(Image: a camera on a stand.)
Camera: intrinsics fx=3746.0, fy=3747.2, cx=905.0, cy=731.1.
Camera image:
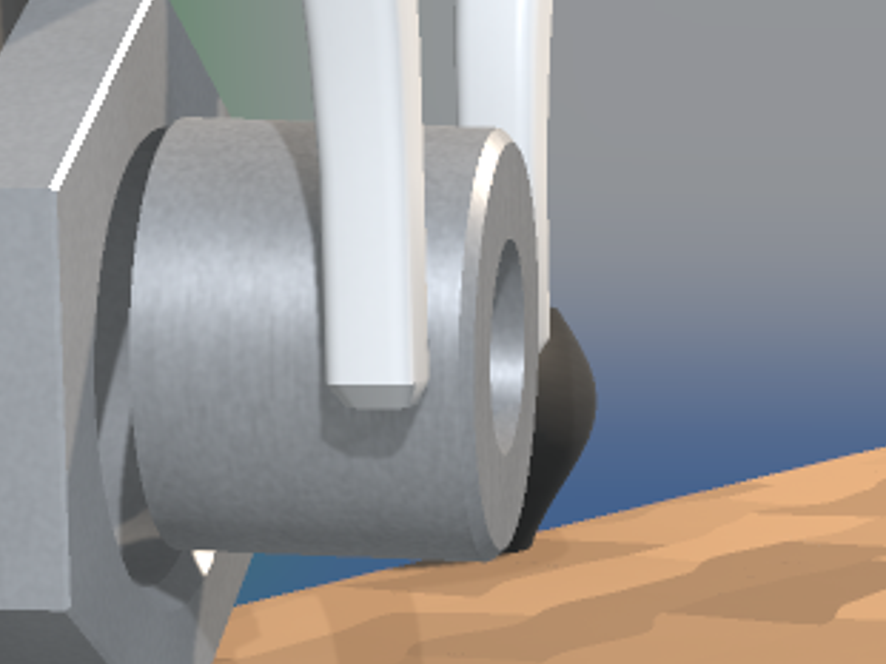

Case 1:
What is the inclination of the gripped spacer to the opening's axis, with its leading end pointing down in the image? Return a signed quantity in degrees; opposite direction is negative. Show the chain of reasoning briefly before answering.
Leading end at [185, 334]
20 mm back along its center line: [421, 343]
If it were straight, that would be at [419, 338]
The difference has a component of 5.0 px down in the image
At about 12.06 px/mm, that's 5.0 / 12.06 = 0.4 mm
Its back end leans asin(0.4 / 20) = 1° that way, so its leading end points up in the image
So: -1

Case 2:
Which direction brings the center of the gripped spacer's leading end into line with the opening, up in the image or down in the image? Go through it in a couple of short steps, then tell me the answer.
Leading end at [185, 334], opening at [171, 370]
Gap along the axis ≈ 1.2 mm
Pushed straight in, it lands at [171, 334]
Its miss has a component of 36.1 px up in the image
Scale that way ≈ 11.99 px/mm
Offset = 36.1 / 11.99 = 3.0 mm
So: down

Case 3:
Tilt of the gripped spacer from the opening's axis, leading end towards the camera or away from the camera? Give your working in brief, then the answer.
Leading end at [185, 334]
20 mm back along its center line: [421, 343]
If it were straight, that would be at [419, 338]
The difference has a component of 3.0 px away from the camera
At about 2.81 px/mm, that's 3.0 / 2.81 = 1.1 mm
Its back end leans asin(1.1 / 20) = 3° that way, so its leading end points towards the camera
So: towards

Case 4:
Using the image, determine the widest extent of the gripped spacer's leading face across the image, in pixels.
431

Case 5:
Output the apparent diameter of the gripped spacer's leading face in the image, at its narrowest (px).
104

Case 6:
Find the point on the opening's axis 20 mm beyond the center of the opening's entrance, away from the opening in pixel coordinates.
[405, 374]

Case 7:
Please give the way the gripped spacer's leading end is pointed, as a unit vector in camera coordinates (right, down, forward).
[-1.00, -0.04, 0.05]

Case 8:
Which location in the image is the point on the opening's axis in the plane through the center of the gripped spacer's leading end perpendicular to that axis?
[185, 371]
